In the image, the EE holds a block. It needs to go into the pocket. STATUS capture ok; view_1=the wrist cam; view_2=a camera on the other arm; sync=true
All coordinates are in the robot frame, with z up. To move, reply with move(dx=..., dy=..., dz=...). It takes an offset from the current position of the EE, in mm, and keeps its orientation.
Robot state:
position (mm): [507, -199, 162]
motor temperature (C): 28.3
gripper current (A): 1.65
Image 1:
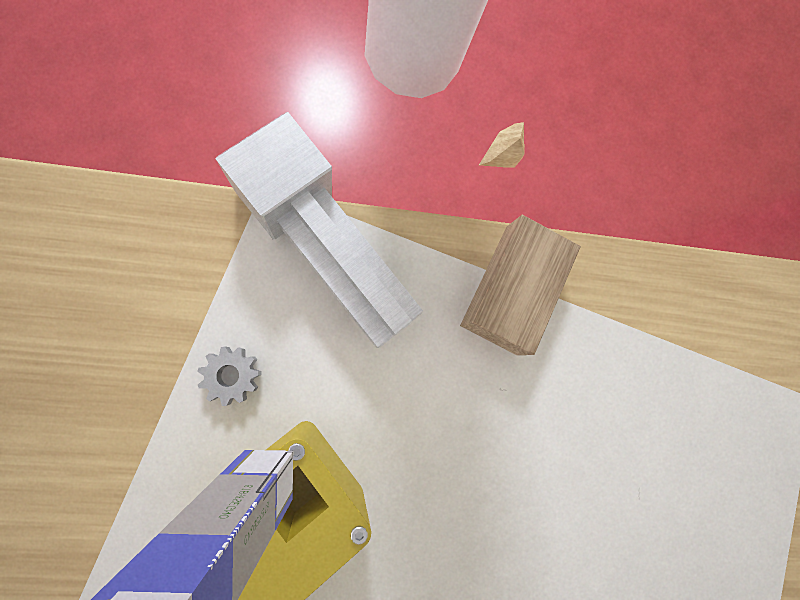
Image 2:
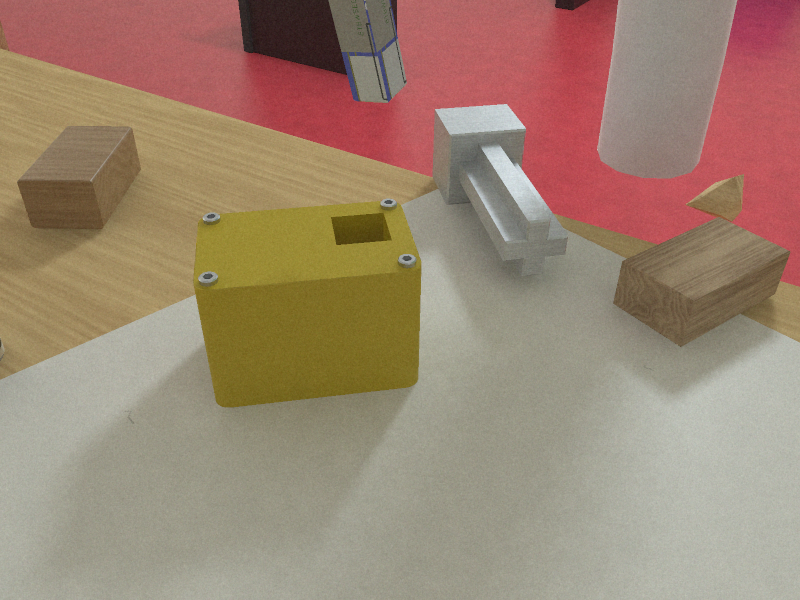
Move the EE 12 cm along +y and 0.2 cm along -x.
move(dx=-2, dy=120, dz=0)
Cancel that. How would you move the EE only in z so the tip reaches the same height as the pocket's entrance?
move(dx=0, dy=0, dz=-46)
